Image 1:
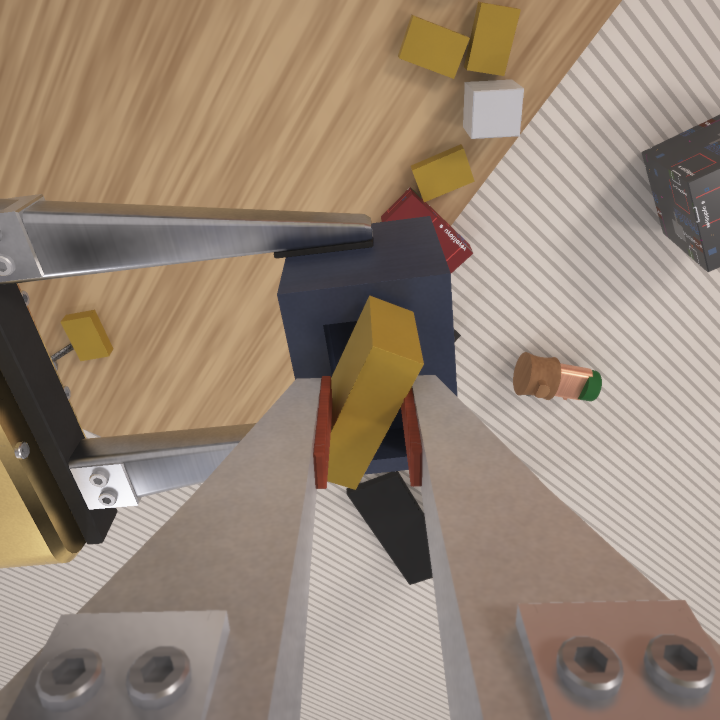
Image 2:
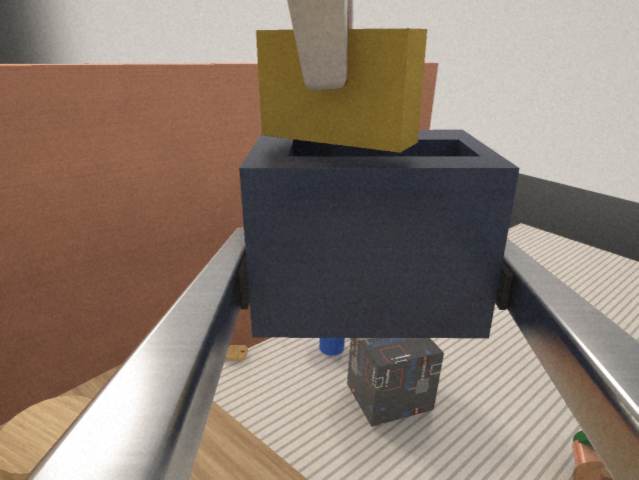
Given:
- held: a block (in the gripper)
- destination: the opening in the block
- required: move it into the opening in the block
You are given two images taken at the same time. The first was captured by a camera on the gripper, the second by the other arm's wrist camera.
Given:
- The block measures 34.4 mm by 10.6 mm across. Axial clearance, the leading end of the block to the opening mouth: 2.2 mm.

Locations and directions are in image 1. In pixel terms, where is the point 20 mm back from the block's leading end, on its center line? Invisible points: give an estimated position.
x=363, y=415
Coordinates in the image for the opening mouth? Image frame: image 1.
x=371, y=394
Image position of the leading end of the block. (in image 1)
x=361, y=365
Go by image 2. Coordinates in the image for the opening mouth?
x=379, y=147
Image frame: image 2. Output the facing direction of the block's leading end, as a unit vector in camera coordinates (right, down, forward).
[0.00, 0.92, 0.40]
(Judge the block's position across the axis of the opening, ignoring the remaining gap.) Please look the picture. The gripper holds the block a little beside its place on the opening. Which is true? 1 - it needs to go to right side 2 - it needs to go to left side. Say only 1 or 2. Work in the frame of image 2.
1
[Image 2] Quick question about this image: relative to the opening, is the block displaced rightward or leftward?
It's displaced leftward.
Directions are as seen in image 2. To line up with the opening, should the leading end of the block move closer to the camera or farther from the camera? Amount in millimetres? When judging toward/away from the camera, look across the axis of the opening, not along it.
Farther, 1.9 mm
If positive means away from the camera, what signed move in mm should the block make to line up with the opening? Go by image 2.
+1.9 mm
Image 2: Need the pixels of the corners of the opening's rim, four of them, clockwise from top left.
x=293, y=139, x=458, y=139, x=480, y=156, x=287, y=156
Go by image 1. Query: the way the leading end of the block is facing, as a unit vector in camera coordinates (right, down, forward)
[-0.01, -0.51, 0.86]
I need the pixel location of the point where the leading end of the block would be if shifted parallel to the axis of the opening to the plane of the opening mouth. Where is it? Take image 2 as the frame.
x=336, y=148
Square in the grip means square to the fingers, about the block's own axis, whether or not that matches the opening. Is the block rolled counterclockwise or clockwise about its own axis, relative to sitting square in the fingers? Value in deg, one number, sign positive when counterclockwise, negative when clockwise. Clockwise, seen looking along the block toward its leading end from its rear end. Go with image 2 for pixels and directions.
-24
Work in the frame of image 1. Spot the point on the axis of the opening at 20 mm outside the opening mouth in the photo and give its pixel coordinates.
x=373, y=446
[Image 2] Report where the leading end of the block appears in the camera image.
x=336, y=138
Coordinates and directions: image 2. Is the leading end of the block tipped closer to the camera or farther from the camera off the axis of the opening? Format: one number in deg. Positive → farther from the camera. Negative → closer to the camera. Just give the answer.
0
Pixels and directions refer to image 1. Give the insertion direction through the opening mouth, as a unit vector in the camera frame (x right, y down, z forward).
[-0.01, -0.51, 0.86]
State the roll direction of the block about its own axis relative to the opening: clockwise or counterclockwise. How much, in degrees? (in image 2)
Clockwise, 30°
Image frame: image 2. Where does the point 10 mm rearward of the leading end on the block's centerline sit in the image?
x=337, y=92
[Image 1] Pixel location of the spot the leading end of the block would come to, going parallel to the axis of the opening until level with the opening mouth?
x=361, y=360
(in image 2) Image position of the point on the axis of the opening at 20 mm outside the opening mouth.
x=384, y=53
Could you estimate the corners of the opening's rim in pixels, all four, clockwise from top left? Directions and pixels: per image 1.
x=323, y=325, x=398, y=315, x=413, y=455, x=347, y=462
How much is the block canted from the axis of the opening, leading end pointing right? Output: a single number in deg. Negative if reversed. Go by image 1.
0
